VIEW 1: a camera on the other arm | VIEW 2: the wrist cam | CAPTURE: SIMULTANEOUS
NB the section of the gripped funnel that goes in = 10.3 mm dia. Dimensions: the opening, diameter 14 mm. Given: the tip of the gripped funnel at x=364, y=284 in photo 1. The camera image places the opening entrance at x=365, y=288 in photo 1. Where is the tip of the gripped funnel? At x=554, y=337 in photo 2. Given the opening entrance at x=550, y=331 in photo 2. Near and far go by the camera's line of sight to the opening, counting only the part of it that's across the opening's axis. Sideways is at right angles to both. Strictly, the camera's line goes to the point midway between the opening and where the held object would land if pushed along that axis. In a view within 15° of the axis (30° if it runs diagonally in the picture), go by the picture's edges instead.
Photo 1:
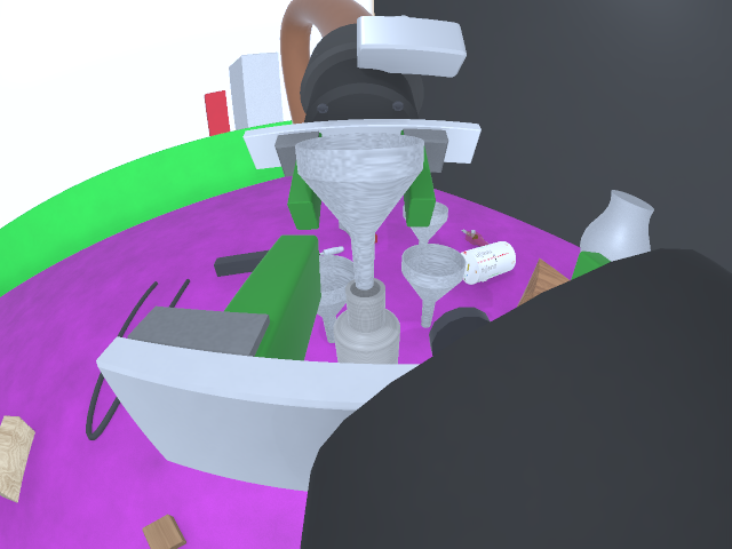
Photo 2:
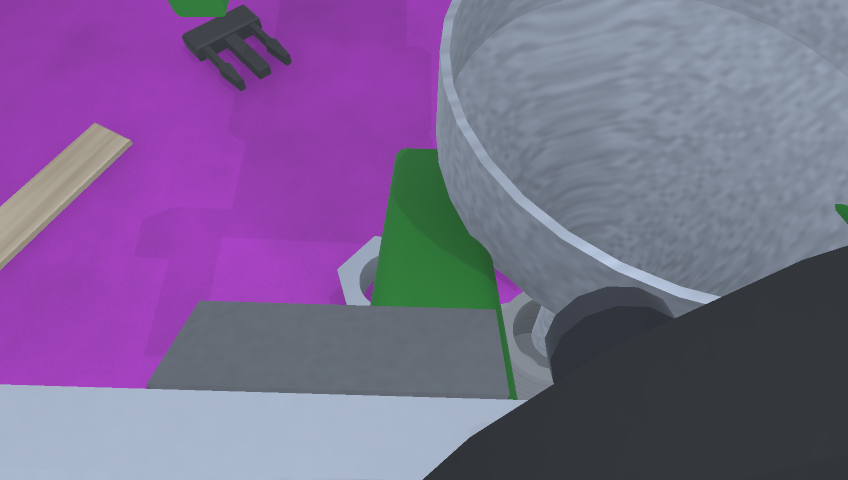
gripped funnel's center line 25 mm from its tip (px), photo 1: x=362, y=235
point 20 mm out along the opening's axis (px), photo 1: x=363, y=249
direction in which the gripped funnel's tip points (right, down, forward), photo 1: [0.03, 0.82, 0.58]
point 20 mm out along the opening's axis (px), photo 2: x=577, y=284
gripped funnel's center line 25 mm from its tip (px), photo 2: x=591, y=275
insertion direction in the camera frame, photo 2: [-0.01, 0.51, 0.86]
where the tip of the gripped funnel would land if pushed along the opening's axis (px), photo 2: x=553, y=339
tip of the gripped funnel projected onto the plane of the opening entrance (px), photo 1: x=364, y=286

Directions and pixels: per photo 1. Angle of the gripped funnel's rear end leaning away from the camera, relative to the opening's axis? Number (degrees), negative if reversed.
0.0

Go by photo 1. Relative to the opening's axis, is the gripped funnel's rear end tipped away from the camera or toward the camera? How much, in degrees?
0.0°

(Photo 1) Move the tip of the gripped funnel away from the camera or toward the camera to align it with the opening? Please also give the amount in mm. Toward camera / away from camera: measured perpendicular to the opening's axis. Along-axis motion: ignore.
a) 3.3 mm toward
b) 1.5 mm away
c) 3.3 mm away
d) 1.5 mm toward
d

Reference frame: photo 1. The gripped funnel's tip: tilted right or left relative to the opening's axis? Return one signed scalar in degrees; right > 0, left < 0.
0.0

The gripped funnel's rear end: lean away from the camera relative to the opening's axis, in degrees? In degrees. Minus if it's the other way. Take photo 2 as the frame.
0.0
